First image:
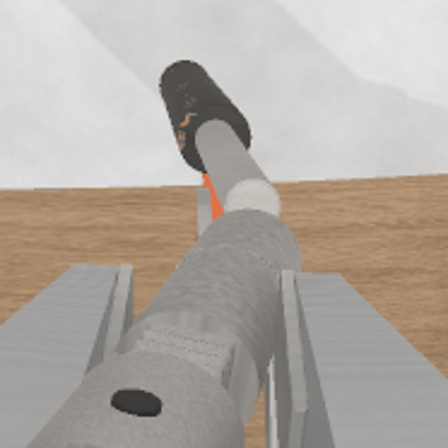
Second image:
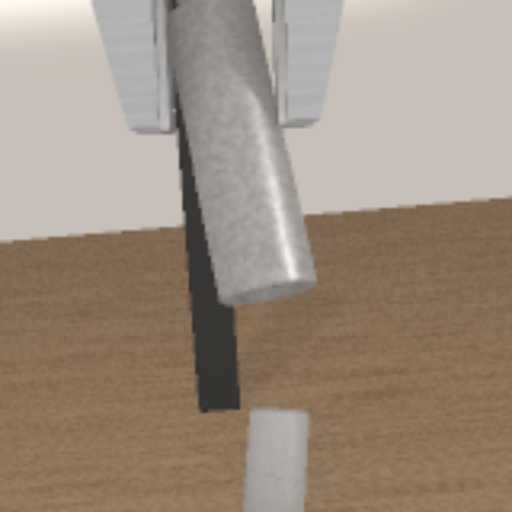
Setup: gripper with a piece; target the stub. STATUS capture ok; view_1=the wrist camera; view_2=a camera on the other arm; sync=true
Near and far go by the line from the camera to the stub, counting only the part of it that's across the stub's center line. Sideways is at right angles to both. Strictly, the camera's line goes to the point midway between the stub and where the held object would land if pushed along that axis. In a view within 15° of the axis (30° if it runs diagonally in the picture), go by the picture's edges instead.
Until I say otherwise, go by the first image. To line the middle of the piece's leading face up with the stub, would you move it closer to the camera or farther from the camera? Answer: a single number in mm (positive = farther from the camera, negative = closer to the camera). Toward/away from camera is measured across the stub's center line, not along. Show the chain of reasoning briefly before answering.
The first image: leading end at x=249, y=259, stub at x=253, y=207
The second image: leading end at x=268, y=293, stub at x=279, y=409
Let g be the gap along the axis, d the offset away from the first image's camera, and s the offset to the right in the first image
s ≈ -3.5 mm
In the first image it looks 5.4 mm out along the axis: 0.27 g + 0.96 d + 0.05 s = 5.4
In the second image it looks 15.0 mm out along the axis: 1.0 g + 0.03 d - 0.01 s = 15.0
Solving: g = 14.9 mm, d = 1.6 mm
Final answer: -1.6
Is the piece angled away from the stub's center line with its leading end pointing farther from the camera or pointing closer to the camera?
Farther
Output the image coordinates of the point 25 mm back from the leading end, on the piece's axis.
x=213, y=325
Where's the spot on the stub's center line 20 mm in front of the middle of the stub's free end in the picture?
x=275, y=247
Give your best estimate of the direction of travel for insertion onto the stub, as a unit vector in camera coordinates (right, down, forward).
[-0.08, -0.04, 1.00]
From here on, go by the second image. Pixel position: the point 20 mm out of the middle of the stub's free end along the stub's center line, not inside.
x=288, y=260
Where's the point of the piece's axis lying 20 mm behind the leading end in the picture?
x=238, y=150
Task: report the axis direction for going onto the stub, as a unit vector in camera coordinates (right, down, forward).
[-0.08, 0.99, -0.14]
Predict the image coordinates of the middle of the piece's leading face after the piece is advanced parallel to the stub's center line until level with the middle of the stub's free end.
x=261, y=407
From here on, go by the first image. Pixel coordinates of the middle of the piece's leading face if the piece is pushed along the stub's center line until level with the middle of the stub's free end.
x=235, y=228
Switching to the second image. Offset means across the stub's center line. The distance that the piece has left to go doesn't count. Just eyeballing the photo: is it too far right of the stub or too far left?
It's too far left.
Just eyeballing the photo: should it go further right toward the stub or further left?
It should go further right.
